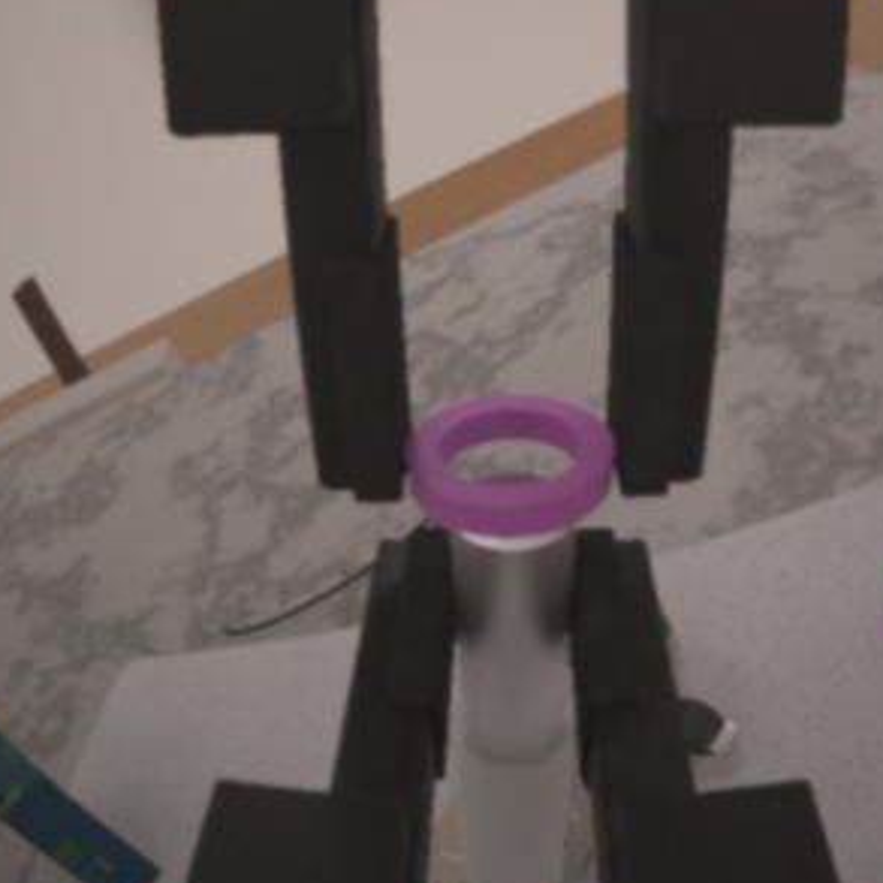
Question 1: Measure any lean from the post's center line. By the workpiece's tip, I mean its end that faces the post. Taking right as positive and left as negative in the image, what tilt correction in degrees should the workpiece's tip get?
-1.8°
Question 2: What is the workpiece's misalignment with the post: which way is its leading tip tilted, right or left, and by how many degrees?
Right, 1.8 degrees
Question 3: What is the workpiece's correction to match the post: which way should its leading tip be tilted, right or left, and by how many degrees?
Left, 1.8 degrees
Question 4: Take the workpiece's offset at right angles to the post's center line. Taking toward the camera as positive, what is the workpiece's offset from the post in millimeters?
-3.6 mm
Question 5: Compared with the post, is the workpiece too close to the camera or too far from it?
Too far
